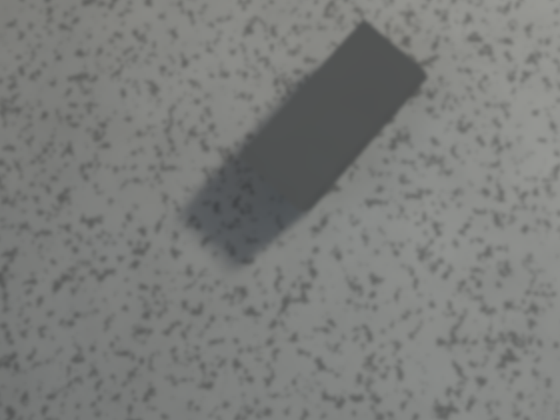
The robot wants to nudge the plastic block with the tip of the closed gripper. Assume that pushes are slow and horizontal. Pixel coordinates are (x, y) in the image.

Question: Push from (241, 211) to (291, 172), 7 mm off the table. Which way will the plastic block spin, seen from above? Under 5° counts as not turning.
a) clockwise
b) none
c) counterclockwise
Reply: b
